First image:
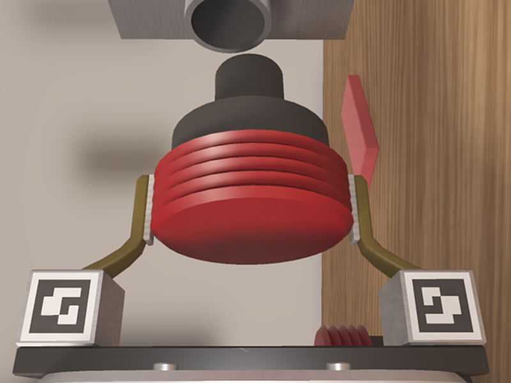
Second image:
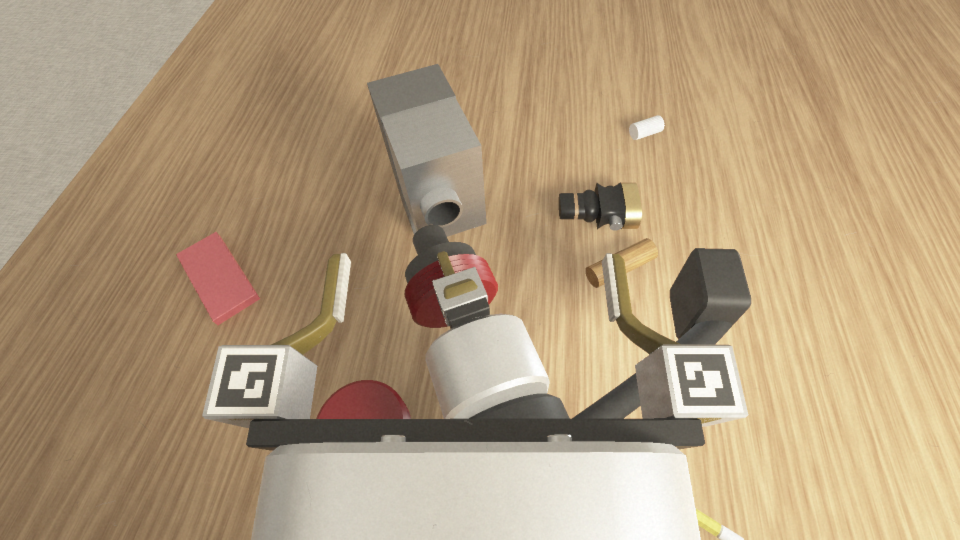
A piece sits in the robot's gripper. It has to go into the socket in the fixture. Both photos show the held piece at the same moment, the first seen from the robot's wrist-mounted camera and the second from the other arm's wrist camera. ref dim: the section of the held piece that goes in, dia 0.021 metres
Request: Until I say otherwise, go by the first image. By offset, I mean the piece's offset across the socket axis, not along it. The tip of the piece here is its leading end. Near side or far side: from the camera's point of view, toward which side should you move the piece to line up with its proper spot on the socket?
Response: Near side

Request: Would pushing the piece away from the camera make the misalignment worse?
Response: Yes

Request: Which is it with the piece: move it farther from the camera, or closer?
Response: Move it closer to the camera, 13.7 mm.

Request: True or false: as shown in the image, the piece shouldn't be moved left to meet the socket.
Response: False

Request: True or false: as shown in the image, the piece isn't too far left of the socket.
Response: True
